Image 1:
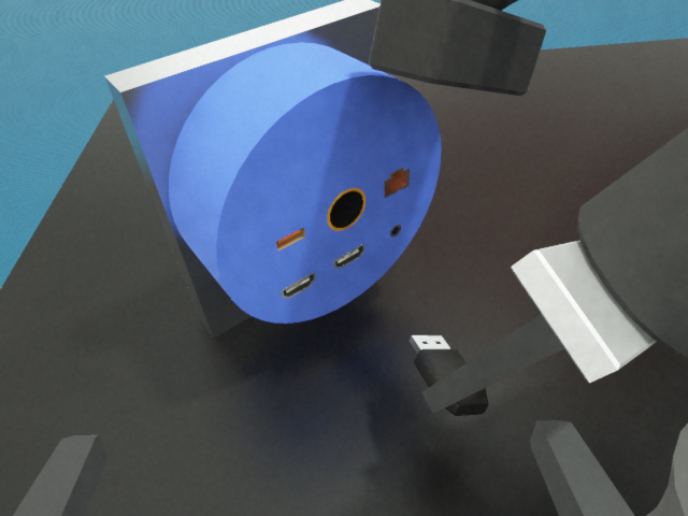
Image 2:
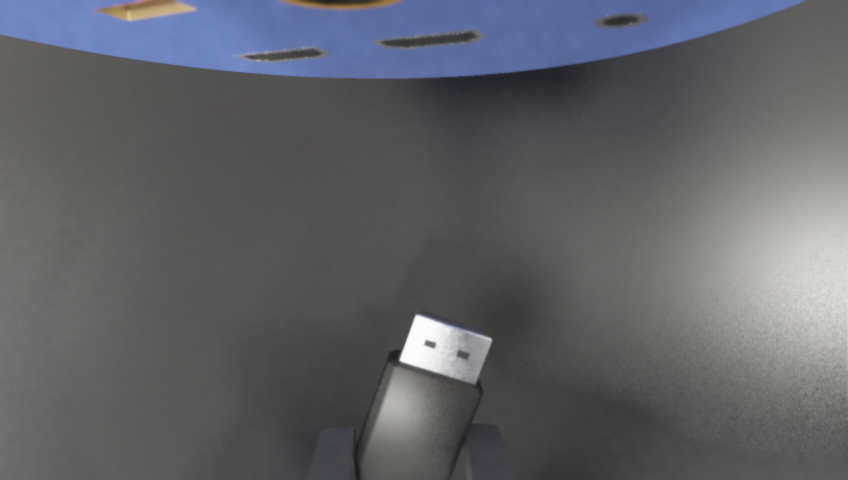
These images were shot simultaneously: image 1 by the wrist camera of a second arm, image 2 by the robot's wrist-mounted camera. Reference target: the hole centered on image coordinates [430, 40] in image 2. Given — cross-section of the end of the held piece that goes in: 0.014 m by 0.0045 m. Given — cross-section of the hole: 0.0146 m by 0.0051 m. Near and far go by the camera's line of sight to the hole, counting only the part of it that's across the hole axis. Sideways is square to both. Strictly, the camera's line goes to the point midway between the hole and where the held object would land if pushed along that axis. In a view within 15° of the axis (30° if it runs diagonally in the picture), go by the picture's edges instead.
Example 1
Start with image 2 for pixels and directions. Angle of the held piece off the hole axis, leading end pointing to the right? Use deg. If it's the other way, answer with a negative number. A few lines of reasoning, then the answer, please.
Leading end at (453, 323)
30 mm back along its center line: (398, 471)
If it were straight, that would be at (451, 479)
The difference has a component of 52.5 px to the left
At about 5.38 px/mm, that's 52.5 / 5.38 = 9.8 mm
Its tail end leans asin(9.8 / 30) = 19° that way, so its leading end points to the right
So: 19
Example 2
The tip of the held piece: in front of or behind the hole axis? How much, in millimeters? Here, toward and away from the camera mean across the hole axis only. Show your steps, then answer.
Image 2: leading end at (453, 323), hole at (430, 40)
Image 1: leading end at (424, 339), hole at (349, 257)
Let g be the gap along the axis, d the offset away from image 2's camera, and s the offset to the right in image 2
s ≈ 4.3 mm
In image 2 it looks 47.0 mm out along the axis: 0.97 g + 0.24 d - 0.01 s = 47.0
In image 1 it looks 5.1 mm across the axis (down is positive): 0.79 d - 0.62 s = 5.1
Solving: g = 46.1 mm, d = 9.8 mm
So: Behind, 9.8 mm
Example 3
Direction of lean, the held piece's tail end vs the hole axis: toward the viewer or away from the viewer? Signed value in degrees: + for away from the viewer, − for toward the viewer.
-1
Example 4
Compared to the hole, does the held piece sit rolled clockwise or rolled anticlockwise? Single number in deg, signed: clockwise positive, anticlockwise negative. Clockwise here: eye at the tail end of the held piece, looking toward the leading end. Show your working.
Across its leading end, its midline runs from (416, 311) to (490, 335)
Matched to the hole, that would run from (419, 307) to (489, 339)
So it's rolled about 26° clockwise
So: 26
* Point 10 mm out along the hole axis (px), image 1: (364, 270)
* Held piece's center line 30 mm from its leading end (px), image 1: (464, 398)
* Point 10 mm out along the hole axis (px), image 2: (429, 110)
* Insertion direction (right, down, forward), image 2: [0.01, -0.99, -0.13]
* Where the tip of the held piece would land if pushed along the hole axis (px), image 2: (457, 55)
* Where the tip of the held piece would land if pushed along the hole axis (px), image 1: (351, 274)
